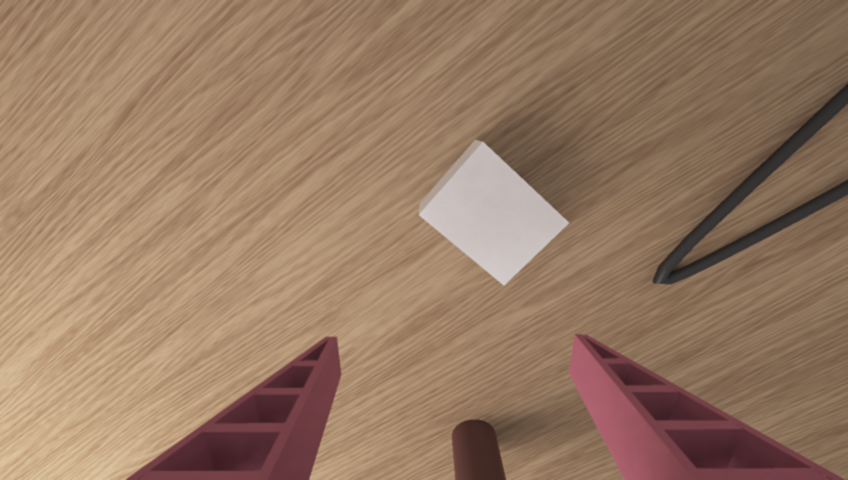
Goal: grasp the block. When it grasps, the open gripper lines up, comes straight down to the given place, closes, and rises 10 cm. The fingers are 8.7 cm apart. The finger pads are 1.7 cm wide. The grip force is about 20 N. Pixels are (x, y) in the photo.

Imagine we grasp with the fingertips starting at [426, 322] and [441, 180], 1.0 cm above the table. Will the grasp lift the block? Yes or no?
No
